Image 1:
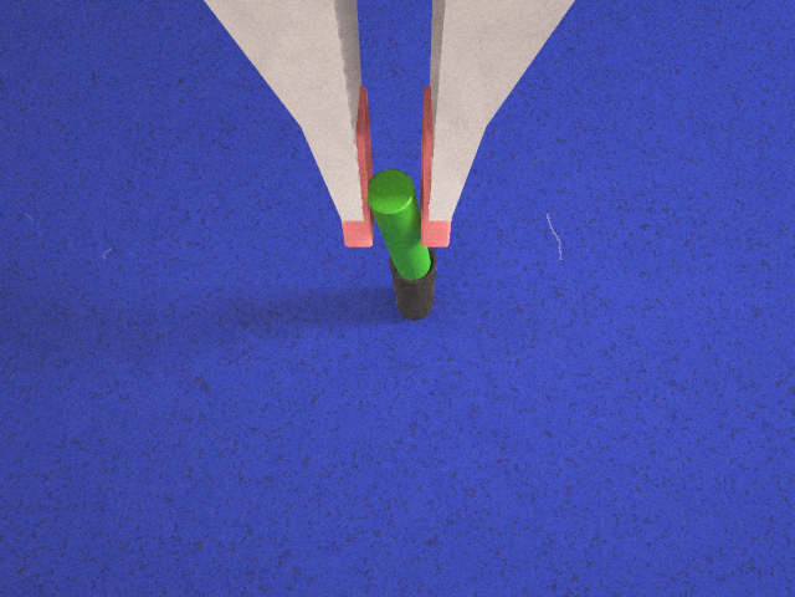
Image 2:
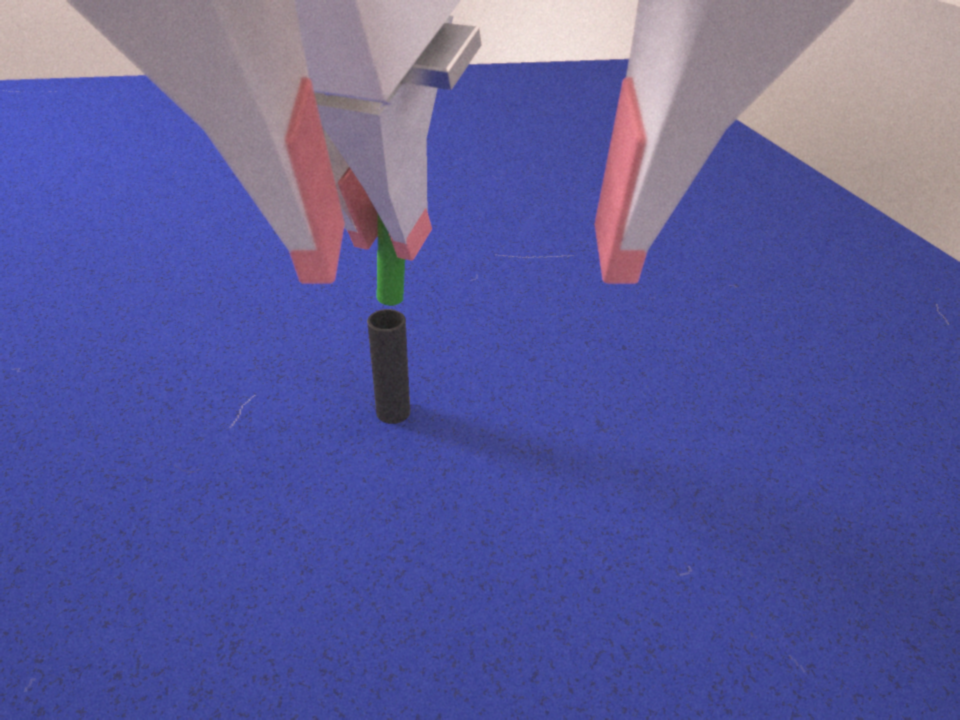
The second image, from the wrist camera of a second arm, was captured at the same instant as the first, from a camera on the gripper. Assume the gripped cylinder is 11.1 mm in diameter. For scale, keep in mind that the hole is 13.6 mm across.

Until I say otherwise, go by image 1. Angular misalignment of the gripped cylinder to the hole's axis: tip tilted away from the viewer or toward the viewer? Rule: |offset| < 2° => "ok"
ok

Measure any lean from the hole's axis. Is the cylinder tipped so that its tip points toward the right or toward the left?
Its tip points toward the right.

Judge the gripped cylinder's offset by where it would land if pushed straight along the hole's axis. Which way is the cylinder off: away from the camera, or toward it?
toward

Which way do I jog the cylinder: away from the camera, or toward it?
away
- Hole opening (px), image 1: (413, 260)
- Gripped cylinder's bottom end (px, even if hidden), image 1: (413, 263)
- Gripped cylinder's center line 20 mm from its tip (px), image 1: (405, 240)
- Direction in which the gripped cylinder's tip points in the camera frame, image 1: [0.12, 0.25, 0.96]
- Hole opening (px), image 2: (386, 319)
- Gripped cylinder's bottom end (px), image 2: (390, 298)
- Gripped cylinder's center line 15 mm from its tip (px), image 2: (391, 268)
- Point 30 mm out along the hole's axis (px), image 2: (381, 256)
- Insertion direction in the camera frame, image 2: [-0.03, 0.77, 0.64]
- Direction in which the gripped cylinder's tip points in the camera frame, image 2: [-0.12, 0.74, 0.66]
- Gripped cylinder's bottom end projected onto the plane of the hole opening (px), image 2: (391, 314)
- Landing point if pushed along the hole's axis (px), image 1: (413, 272)
